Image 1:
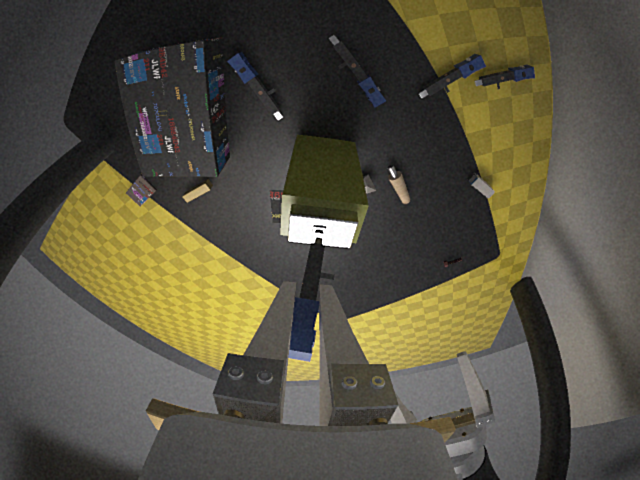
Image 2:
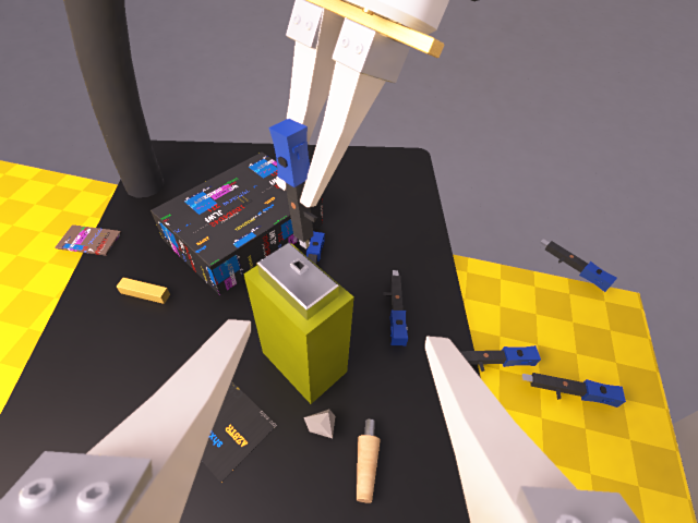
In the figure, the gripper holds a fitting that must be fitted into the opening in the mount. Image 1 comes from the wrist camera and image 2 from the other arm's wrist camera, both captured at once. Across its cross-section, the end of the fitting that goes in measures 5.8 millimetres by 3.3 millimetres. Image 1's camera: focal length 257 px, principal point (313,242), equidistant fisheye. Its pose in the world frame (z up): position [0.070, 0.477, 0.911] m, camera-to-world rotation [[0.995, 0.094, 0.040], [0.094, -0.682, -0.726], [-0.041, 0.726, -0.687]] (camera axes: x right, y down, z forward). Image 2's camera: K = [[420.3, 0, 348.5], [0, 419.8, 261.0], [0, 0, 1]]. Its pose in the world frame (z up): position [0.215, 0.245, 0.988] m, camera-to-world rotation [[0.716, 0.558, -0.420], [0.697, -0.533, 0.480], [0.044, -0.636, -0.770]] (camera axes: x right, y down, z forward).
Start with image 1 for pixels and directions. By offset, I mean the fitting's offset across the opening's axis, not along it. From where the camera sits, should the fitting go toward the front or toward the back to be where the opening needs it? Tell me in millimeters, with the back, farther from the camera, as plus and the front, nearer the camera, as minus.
+6.1 mm
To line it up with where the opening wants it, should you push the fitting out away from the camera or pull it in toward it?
Push out
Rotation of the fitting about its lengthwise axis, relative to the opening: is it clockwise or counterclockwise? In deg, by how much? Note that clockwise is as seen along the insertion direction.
Can't tell exactly from this view: probably between 7° clockwise and 25° counterclockwise. A closer look or another angle would help.
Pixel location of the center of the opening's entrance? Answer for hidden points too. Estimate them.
(319,231)
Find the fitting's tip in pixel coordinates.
(319,238)
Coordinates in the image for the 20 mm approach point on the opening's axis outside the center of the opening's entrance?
(318,252)
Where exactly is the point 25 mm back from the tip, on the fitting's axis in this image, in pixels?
(313,268)
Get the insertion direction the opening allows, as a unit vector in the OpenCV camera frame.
[0.04, -0.73, 0.69]
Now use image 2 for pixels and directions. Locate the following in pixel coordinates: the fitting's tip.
(305,245)
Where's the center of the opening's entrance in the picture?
(299,264)
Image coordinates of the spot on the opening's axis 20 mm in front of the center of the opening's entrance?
(297,243)
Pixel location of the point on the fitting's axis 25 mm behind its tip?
(300,214)
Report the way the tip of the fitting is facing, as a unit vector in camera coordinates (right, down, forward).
[0.03, 0.69, 0.72]
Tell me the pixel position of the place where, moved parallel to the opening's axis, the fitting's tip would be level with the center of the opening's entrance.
(306,259)
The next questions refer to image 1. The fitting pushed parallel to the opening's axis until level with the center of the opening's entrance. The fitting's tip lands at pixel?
(319,225)
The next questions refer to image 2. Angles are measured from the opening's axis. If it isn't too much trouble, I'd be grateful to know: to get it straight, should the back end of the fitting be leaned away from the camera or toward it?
Toward
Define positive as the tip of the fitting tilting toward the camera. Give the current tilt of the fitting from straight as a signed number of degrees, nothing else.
5
